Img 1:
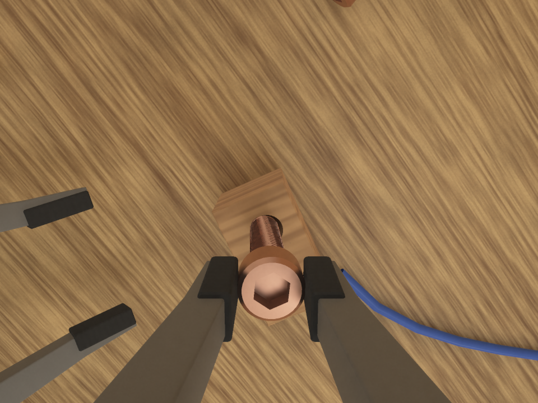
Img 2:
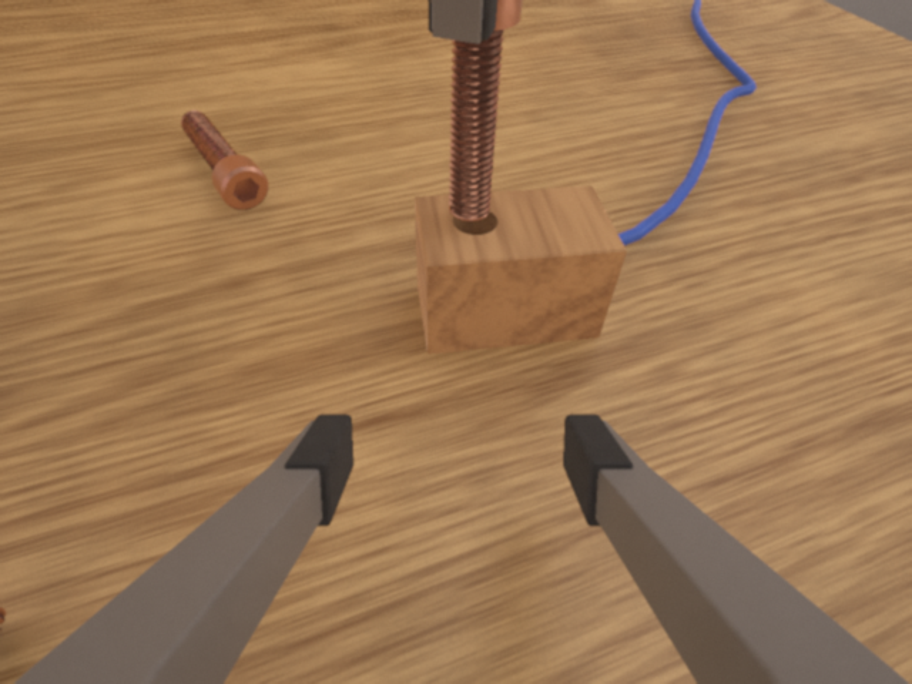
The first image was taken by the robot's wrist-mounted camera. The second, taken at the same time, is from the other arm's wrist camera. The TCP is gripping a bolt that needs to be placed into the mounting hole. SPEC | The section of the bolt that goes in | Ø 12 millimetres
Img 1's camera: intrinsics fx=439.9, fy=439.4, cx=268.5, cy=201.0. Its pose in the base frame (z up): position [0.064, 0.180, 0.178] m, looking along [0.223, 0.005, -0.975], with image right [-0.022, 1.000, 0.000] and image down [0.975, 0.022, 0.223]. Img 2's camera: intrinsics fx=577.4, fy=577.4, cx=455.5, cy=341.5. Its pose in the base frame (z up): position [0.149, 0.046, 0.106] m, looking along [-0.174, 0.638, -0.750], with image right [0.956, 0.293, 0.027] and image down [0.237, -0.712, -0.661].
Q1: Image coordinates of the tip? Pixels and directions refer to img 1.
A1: [264, 229]
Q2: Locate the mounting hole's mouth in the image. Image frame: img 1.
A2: [267, 230]
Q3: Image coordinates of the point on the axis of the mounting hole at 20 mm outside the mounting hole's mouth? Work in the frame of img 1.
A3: [266, 246]
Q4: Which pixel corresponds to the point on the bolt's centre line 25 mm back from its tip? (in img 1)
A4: [266, 248]
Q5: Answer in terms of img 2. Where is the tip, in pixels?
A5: [469, 210]
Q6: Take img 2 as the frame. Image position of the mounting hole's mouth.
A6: [475, 220]
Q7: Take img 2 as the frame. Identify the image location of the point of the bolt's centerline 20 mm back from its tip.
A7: [472, 144]
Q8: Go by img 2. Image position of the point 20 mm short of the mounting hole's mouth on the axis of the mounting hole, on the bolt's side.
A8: [479, 159]
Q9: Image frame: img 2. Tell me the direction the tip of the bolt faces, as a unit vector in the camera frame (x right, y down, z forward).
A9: [-0.03, 0.69, 0.72]
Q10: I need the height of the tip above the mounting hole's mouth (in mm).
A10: 4
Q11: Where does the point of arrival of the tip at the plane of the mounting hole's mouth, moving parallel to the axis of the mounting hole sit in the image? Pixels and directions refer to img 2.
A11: [468, 222]
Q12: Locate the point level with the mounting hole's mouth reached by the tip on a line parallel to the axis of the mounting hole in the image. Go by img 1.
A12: [264, 226]
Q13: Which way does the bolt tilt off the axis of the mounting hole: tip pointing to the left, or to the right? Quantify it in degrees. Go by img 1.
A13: 2 deg left
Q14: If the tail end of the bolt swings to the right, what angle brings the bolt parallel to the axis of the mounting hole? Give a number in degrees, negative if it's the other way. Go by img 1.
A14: -2
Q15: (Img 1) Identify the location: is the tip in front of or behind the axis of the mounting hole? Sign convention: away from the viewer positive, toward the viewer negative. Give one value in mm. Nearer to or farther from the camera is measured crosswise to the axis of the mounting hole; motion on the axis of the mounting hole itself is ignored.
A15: -2
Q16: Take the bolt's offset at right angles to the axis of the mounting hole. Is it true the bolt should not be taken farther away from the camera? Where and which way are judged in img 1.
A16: No
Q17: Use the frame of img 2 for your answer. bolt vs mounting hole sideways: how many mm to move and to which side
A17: 2 mm, right
